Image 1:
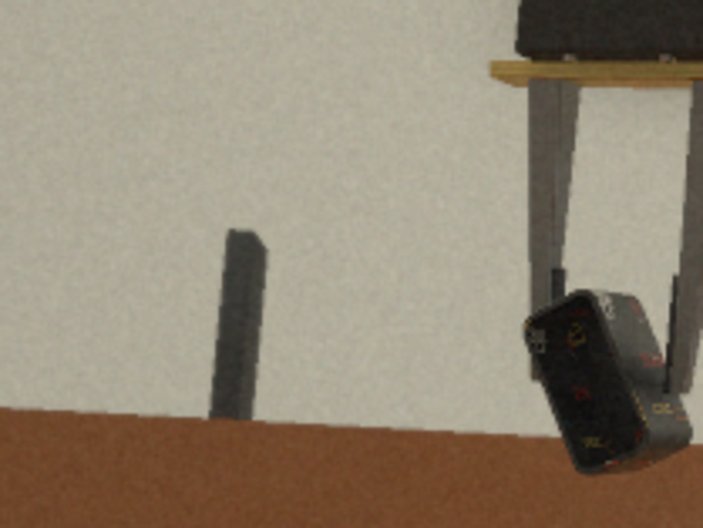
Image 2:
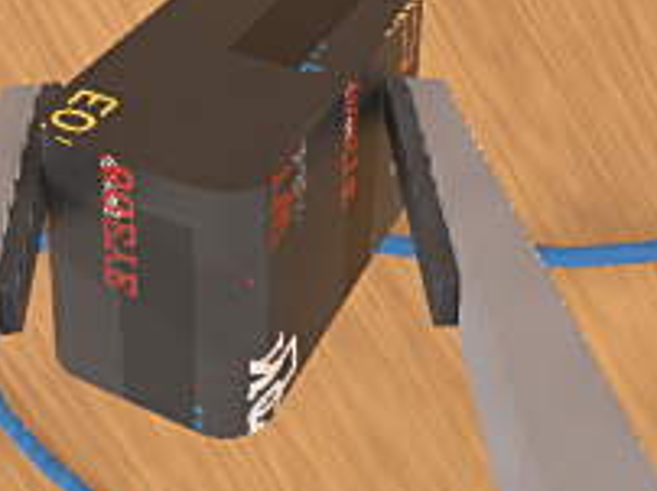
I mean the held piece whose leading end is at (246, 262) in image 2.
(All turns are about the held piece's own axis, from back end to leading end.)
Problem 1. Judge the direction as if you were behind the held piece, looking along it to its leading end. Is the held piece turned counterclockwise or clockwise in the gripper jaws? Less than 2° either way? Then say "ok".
Clockwise
